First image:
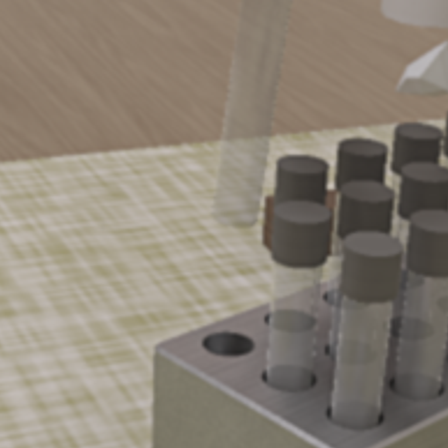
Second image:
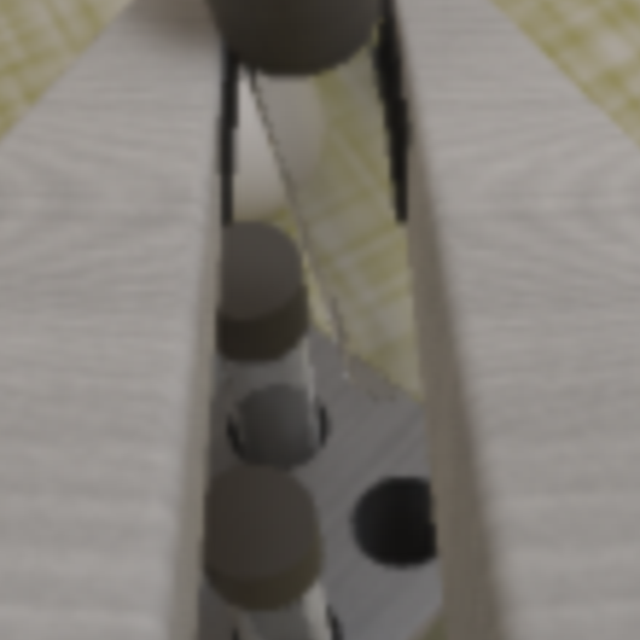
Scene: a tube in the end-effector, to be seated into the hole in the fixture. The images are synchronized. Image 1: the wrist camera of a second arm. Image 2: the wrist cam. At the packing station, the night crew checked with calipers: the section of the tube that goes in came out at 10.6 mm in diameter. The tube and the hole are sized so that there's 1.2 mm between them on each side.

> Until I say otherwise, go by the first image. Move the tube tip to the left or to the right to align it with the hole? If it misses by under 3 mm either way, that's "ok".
ok

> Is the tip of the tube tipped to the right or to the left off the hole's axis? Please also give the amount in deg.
left, 5°

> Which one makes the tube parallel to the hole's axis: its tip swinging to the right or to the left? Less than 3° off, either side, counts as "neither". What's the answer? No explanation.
right

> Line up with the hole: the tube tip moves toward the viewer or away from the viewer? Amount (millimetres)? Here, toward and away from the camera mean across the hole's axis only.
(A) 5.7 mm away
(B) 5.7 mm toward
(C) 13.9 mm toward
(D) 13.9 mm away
A

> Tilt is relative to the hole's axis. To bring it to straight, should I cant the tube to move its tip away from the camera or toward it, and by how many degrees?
Tip away from the camera, 2°

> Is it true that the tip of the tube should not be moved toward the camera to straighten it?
Yes
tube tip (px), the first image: [233, 219]
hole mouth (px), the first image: [228, 344]
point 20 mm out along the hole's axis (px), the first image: [232, 269]
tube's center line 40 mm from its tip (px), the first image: [259, 46]
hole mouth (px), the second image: [403, 521]
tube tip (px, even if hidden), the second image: [394, 360]
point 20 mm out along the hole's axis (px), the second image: [399, 461]
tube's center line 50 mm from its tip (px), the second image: [326, 115]
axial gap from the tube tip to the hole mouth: 35.2 mm
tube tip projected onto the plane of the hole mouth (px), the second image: [401, 481]
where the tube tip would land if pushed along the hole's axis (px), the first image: [226, 355]

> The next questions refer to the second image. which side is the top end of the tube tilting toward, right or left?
left

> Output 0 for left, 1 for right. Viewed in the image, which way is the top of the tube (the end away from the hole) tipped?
0

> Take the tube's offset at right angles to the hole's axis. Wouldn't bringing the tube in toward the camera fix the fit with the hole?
Yes

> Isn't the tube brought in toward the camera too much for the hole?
No
